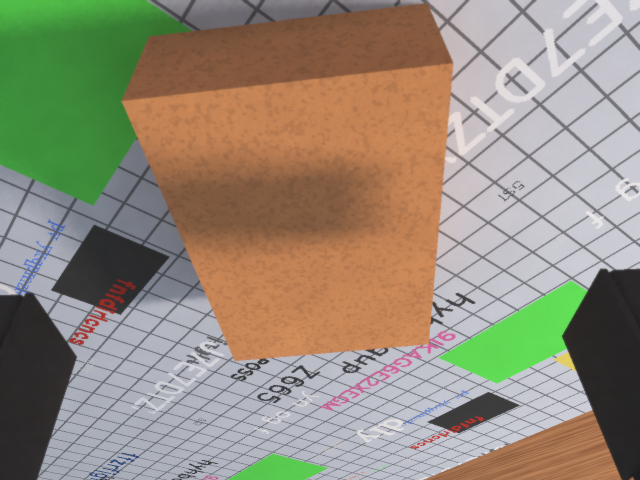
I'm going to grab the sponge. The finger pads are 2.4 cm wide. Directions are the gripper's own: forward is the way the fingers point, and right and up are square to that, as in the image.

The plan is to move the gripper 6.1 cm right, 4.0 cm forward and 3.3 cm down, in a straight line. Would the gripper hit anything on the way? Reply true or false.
true

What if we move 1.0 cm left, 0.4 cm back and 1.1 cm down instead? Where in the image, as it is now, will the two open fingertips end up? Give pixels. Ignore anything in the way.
(26, 370) and (524, 349)

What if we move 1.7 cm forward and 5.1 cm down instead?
(139, 374) and (500, 359)

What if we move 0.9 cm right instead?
(100, 324) and (621, 302)

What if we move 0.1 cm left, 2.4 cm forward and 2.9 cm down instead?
(119, 313) and (507, 297)

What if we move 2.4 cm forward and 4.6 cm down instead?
(141, 345) and (497, 330)

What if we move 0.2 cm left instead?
(45, 326) and (566, 304)

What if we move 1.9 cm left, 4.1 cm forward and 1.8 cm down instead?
(61, 244) and (437, 229)
